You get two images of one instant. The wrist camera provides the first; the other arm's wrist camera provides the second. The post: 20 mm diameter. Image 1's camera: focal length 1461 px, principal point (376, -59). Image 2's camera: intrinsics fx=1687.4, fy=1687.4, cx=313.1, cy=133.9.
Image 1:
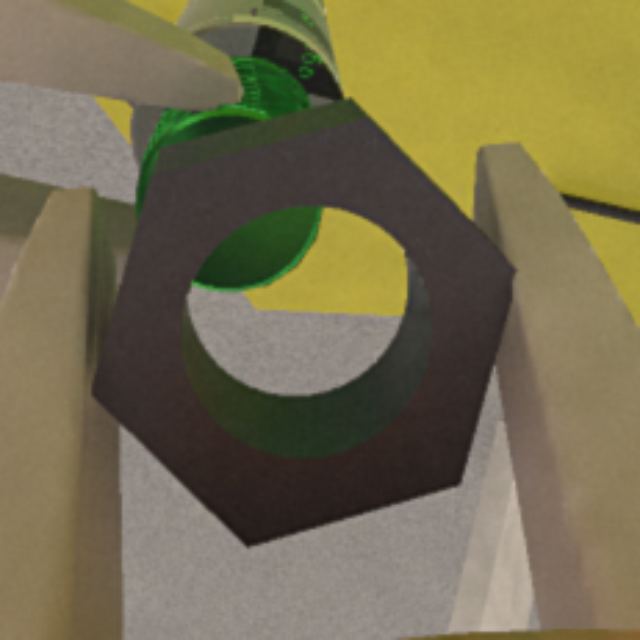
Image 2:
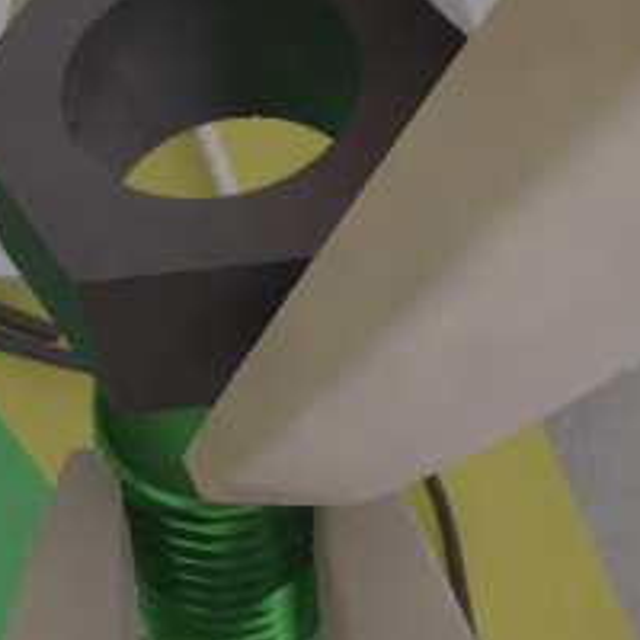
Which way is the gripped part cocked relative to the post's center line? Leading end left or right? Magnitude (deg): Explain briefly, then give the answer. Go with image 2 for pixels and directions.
Leading end at (240, 222)
10 mm back along its center line: (224, 140)
If it were straight, that would be at (235, 141)
The difference has a component of 11.1 px left
At about 13.91 px/mm, that's 11.1 / 13.91 = 0.8 mm
Its rear end leans asin(0.8 / 10) = 5° that way, so its leading end points right
So: Right, 5 degrees
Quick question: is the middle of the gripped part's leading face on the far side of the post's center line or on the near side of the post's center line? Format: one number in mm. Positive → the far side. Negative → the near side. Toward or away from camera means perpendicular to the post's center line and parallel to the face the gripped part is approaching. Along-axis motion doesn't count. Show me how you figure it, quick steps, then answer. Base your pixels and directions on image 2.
Image 2: leading end at (240, 222), post at (212, 395)
Image 1: leading end at (298, 284), post at (229, 202)
Let g be the gap along the axis, d the offset away from image 2's camera, and s the offset to the right in image 2
s ≈ 3.2 mm
In image 2 it looks 12.8 mm out along the axis: 0.5 g + 0.86 d - 0.02 s = 12.8
In image 1 it looks 7.6 mm across the axis (right is positive): 1.0 d - 0.1 s = 7.6
Solving: g = 12.1 mm, d = 7.9 mm
So: +7.9
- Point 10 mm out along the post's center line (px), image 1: (225, 228)
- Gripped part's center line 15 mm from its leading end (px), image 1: (306, 325)
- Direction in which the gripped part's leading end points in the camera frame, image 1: [-0.10, 0.00, 0.99]
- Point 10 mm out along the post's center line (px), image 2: (205, 327)
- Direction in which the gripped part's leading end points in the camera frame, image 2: [0.08, 0.63, 0.77]
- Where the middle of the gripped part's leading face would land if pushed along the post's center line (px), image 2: (245, 306)
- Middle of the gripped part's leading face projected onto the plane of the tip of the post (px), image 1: (297, 250)
